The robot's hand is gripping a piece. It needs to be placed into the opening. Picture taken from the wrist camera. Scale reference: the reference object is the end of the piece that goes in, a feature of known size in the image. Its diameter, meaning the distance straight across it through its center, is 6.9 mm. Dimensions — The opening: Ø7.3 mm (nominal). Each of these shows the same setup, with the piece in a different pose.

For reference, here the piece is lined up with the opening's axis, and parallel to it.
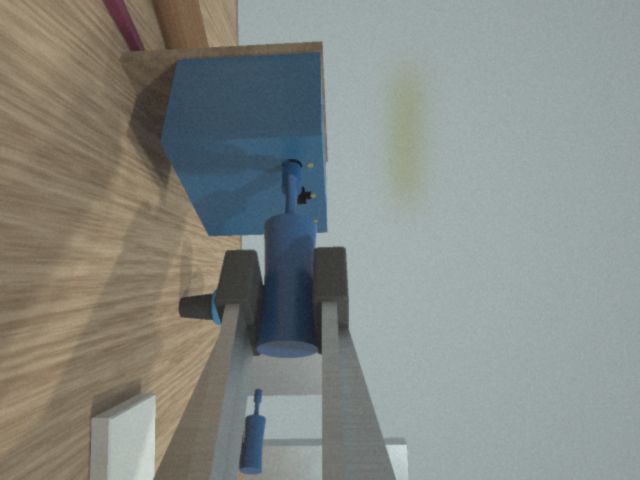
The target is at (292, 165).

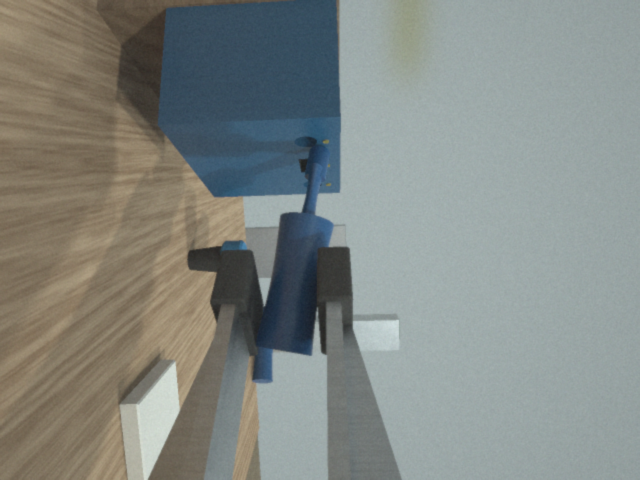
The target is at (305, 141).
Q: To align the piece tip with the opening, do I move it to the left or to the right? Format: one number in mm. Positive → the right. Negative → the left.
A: -4.6
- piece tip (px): (320, 149)
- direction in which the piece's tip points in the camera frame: [0.17, -0.96, 0.23]

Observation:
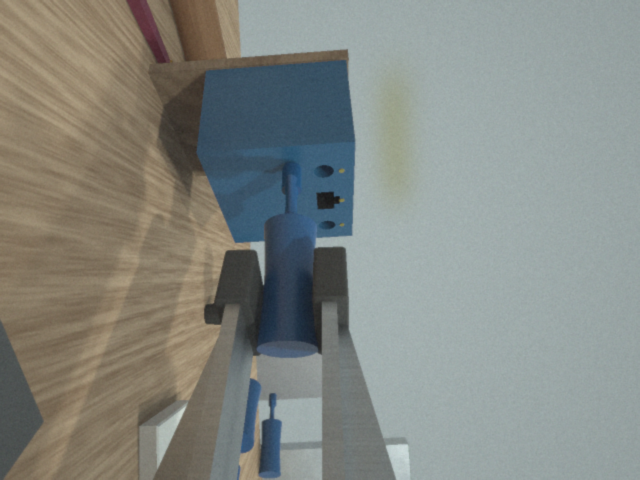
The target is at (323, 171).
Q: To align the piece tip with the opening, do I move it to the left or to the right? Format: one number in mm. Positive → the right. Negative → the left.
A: 11.4
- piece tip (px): (292, 167)
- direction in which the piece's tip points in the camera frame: [0.00, -0.87, 0.49]

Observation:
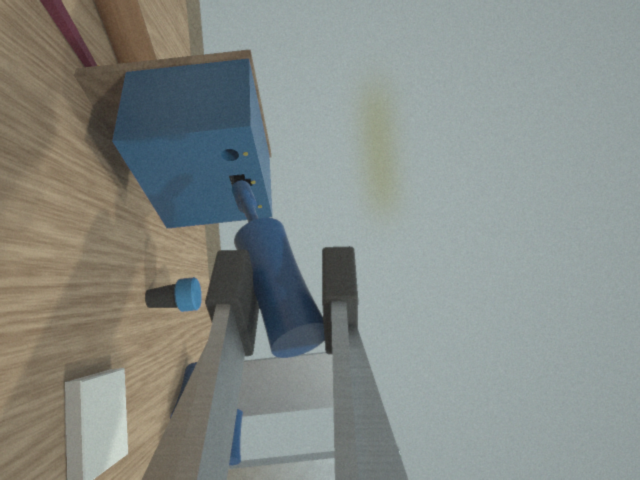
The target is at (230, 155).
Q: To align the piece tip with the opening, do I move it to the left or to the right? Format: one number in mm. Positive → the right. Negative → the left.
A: -3.9
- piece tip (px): (240, 187)
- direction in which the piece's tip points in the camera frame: [-0.35, -0.73, 0.59]

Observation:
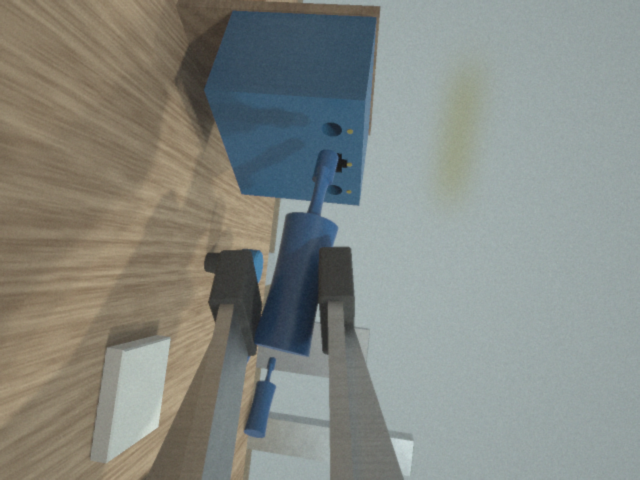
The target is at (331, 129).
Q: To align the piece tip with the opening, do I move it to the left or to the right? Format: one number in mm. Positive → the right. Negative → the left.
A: -0.4
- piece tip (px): (328, 154)
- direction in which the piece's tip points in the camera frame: [0.23, -0.93, 0.28]

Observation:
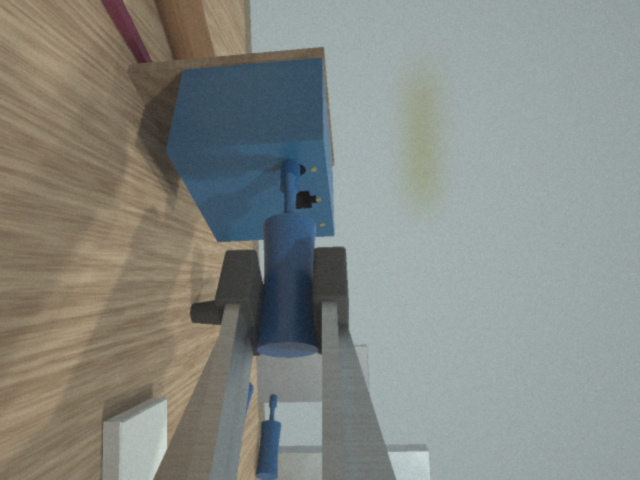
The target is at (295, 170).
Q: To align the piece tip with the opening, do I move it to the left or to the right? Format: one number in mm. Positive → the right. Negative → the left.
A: 1.9
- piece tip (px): (290, 165)
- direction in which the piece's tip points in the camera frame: [-0.01, -0.88, 0.47]

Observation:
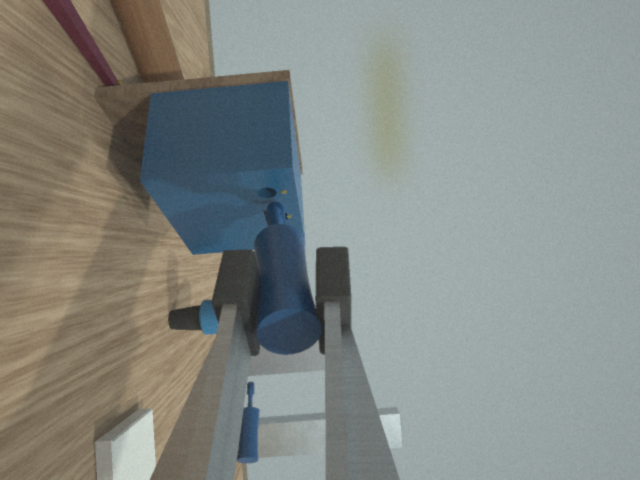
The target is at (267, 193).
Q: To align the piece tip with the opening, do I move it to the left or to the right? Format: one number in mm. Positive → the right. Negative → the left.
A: -3.0
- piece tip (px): (275, 208)
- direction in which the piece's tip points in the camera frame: [-0.12, -0.57, 0.81]

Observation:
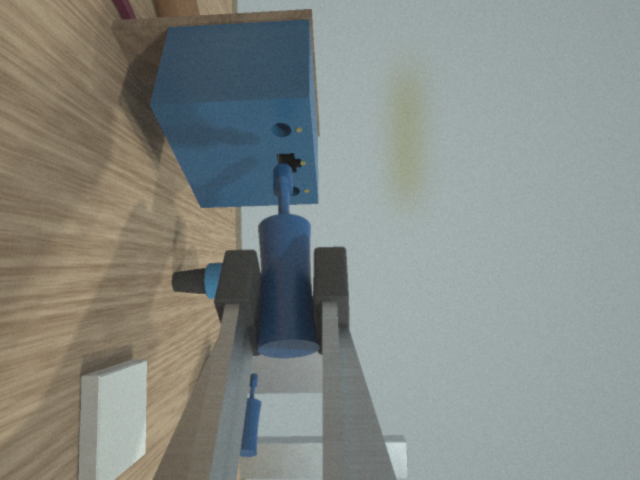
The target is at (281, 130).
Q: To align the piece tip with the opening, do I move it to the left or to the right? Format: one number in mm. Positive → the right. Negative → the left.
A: -1.0
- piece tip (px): (282, 169)
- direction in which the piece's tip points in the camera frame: [-0.06, -0.86, 0.50]
